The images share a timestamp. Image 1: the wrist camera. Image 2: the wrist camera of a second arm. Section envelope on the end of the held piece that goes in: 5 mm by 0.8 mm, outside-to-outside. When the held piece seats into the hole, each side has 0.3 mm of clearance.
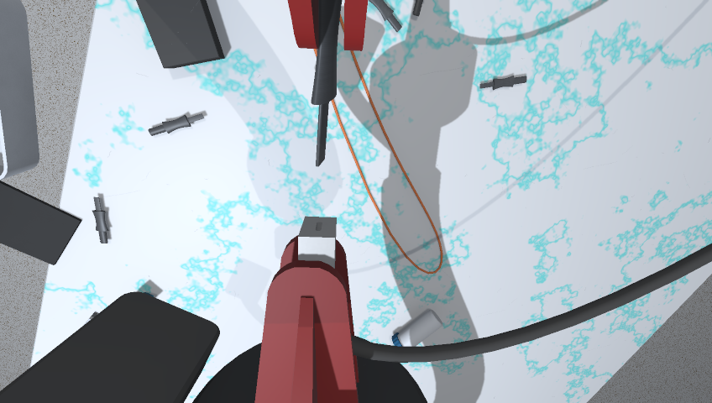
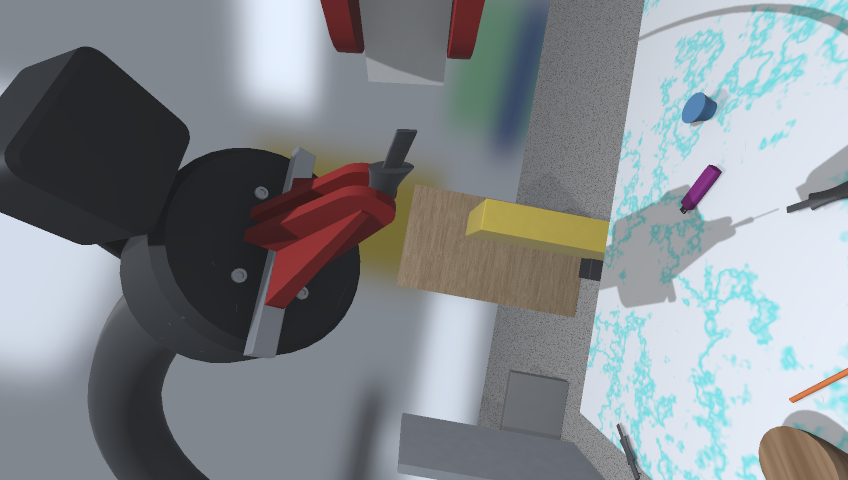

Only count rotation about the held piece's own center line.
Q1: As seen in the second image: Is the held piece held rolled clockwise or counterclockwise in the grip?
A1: counterclockwise
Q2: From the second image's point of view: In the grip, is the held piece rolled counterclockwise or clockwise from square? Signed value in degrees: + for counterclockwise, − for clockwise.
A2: 15
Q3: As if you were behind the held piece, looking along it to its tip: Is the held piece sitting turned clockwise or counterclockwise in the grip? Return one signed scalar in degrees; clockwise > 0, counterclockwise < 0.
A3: 15
